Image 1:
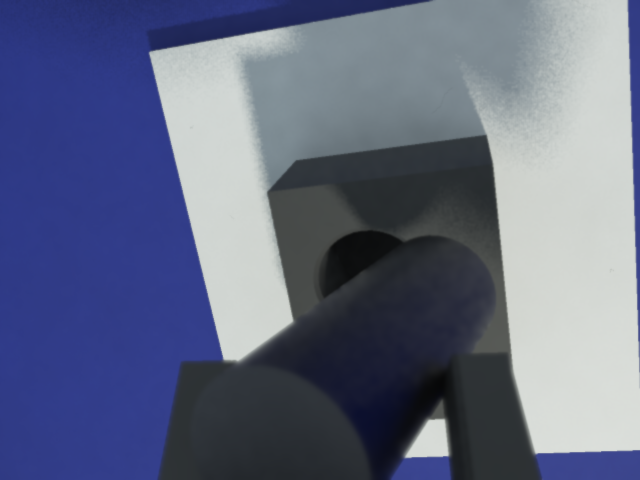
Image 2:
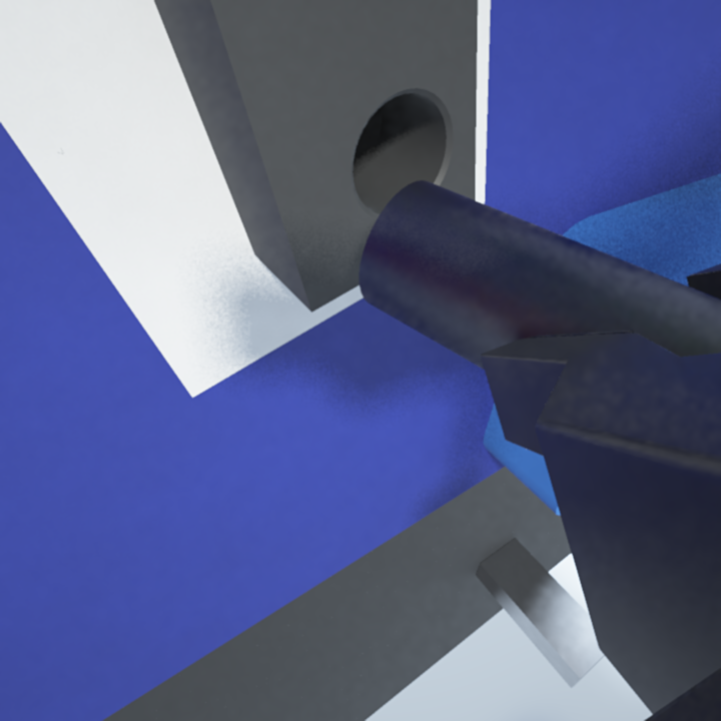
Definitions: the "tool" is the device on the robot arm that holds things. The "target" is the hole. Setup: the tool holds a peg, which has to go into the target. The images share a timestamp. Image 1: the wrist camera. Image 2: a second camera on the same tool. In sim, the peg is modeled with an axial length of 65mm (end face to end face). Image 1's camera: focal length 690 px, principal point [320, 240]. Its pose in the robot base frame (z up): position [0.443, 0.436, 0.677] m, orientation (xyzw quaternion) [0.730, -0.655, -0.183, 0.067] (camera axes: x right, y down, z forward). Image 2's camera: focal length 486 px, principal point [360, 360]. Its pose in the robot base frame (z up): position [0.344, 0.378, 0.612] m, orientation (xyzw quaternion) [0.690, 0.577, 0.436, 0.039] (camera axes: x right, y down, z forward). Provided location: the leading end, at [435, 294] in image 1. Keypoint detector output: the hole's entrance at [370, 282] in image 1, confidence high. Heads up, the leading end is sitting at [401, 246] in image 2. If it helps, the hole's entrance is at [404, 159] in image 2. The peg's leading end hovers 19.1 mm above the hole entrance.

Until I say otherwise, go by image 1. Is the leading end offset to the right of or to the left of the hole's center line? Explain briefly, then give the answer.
Leading end at [435, 294], hole at [370, 282]
Gap along the axis ≈ 19.1 mm
Pushed straight in, it lands at [437, 259]
Its miss has a component of 61.9 px to the right
Scale that way ≈ 4.41 px/mm
Offset = 61.9 / 4.41 = 14.0 mm
Final answer: right
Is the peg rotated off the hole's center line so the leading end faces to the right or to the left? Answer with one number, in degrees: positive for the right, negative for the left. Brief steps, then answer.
Leading end at [435, 294]
50 mm back along its center line: [329, 404]
If it were straight, that would be at [425, 448]
The difference has a component of 102.3 px to the left
At about 7.48 px/mm, that's 102.3 / 7.48 = 13.7 mm
Its back end leans asin(13.7 / 50) = 16° that way, so its leading end points to the right
Final answer: 16
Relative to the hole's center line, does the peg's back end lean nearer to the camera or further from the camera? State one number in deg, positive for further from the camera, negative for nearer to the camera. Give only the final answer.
-3
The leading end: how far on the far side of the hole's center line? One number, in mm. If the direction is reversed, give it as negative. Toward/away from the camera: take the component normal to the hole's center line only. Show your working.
Image 1: leading end at [435, 294], hole at [370, 282]
Image 2: leading end at [401, 246], hole at [404, 159]
Let g be the gap along the axis, d the offset away from image 1's camera, and s the offset to the right in image 1
s ≈ 14.1 mm
In image 1 it looks -1.3 mm out along the axis: 0.41 g + 0.91 d - 0.1 s = -1.3
In image 2 it looks 6.1 mm out along the axis: 0.68 g - 0.3 d - 0.67 s = 6.1
Solving: g = 19.1 mm, d = -8.5 mm
Final answer: -8.5
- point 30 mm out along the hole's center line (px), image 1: [352, 343]
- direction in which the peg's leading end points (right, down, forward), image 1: [0.43, -0.23, 0.87]
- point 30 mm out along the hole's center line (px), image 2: [510, 212]
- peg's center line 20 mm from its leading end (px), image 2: [496, 293]
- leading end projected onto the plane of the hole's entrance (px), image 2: [346, 208]
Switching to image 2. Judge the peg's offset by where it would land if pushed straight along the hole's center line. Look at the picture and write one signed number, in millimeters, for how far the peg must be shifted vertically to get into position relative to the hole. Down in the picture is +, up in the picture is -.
-14.3 mm
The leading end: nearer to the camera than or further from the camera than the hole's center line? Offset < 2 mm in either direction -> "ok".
nearer
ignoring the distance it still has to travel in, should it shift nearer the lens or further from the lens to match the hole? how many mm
further from the lens, 8.1 mm
